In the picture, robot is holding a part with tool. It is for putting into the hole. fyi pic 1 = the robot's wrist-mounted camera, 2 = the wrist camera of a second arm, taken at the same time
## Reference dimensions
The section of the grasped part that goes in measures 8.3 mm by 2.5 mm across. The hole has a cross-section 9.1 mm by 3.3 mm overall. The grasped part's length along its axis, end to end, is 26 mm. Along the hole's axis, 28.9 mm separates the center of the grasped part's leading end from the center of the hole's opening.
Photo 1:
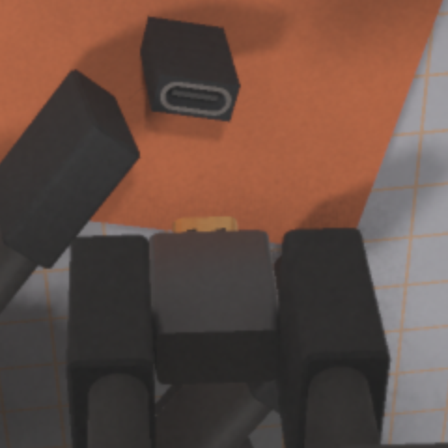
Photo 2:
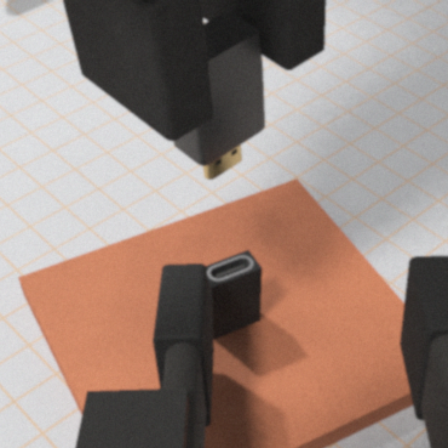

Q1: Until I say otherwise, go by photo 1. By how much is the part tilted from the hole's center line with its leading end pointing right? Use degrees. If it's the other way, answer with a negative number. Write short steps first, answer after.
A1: Leading end at (204, 223)
20 mm back along its center line: (214, 323)
If it were straight, that would be at (227, 323)
The difference has a component of 12.6 px left
At about 8.53 px/mm, that's 12.6 / 8.53 = 1.5 mm
Its tail end leans asin(1.5 / 20) = 4° that way, so its leading end points right
Final answer: 4
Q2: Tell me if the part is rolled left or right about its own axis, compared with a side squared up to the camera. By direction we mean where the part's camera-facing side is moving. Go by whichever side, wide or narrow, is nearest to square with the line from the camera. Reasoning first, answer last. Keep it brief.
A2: Across its leading end, its midline runs from (172, 225) to (236, 222)
Square to the camera, that would run from (173, 227) to (236, 220)
So it's rolled about 5° right
Final answer: Right
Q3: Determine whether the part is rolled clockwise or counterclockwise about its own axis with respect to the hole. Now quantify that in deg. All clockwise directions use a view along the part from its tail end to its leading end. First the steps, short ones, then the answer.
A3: Across its leading end, its midline runs from (172, 225) to (236, 222)
Matched to the hole, that would run from (173, 218) to (235, 229)
So it's rolled about 14° counterclockwise
Final answer: Counterclockwise, 14°
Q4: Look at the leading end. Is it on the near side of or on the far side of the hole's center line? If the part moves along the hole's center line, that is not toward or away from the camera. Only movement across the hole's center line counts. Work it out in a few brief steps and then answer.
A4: Photo 1: leading end at (204, 223), hole at (195, 98)
Photo 2: leading end at (223, 167), hole at (230, 268)
Let g be the gap along the axis, d the offset away from photo 1's camera, and s the offset to the right in photo 1
s ≈ -2.6 mm
In photo 1 it looks 15.6 mm out along the axis: 0.52 g + 0.85 d + 0.01 s = 15.6
In photo 2 it looks 18.0 mm out along the axis: 0.68 g - 0.45 d + 0.57 s = 18.0
Solving: g = 29.1 mm, d = 0.6 mm
Final answer: Far side
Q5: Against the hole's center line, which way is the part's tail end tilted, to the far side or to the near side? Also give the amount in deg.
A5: Near side, 1°
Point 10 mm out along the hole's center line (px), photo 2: (230, 233)
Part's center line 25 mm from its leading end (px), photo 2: (211, 46)
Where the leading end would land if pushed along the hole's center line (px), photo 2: (225, 276)
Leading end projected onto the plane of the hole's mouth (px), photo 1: (178, 106)
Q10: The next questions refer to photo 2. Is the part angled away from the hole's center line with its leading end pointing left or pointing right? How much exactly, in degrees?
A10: Right, 4°
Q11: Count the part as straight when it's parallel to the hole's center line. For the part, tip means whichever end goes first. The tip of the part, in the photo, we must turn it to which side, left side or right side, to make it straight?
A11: left
